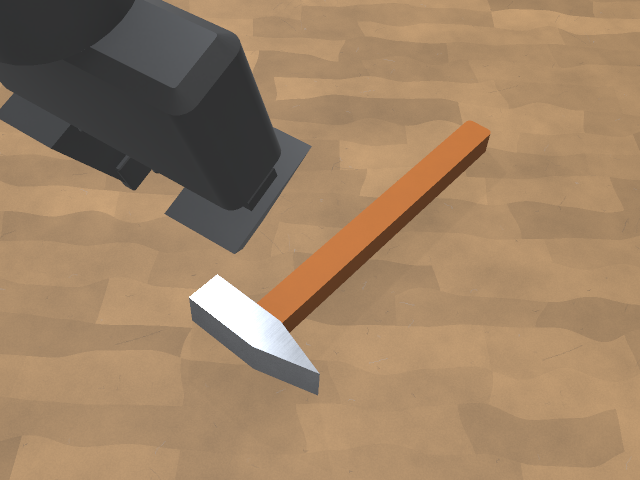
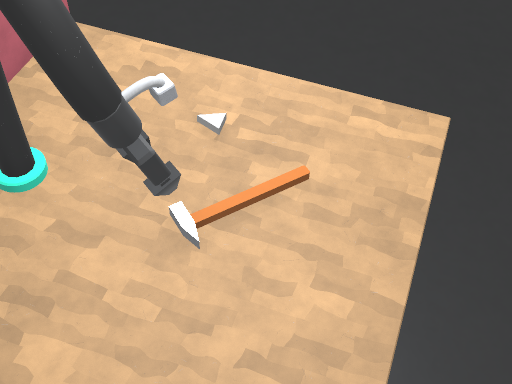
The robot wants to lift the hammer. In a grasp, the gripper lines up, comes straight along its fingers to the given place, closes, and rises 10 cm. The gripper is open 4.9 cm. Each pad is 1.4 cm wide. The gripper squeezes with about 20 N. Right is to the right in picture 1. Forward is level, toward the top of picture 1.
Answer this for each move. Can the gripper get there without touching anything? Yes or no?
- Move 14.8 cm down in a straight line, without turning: No
